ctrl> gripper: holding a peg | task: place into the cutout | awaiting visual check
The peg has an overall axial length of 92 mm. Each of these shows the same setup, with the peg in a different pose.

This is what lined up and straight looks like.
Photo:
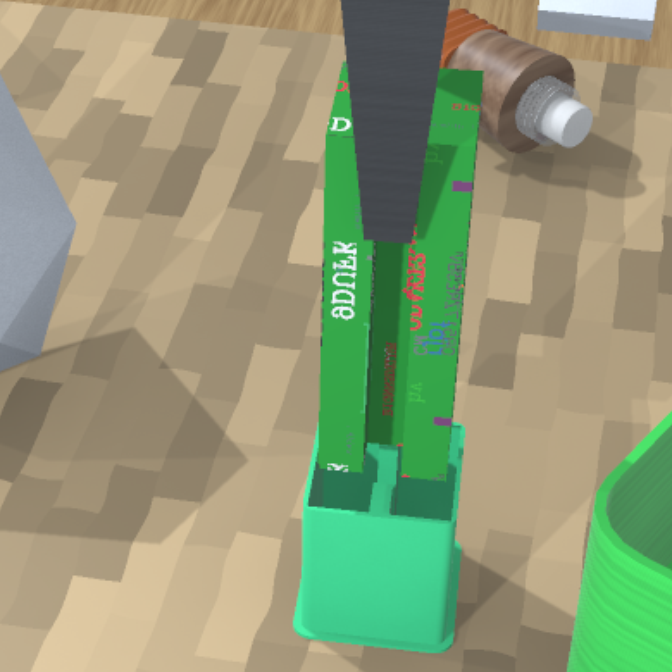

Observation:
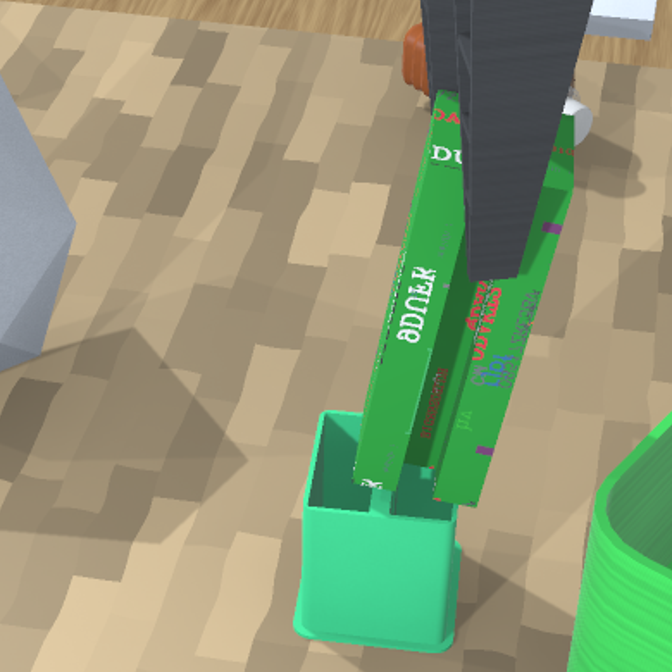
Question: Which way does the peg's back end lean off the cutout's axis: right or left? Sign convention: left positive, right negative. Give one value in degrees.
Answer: -8
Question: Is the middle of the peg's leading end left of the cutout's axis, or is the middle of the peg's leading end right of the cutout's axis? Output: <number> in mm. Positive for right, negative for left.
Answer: +7.9
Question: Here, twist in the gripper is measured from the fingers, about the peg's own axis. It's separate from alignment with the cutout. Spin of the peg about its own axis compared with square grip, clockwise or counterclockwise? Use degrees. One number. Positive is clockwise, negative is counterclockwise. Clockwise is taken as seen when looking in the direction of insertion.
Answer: +14
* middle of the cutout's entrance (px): (386, 464)
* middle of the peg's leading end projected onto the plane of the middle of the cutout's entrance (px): (418, 460)
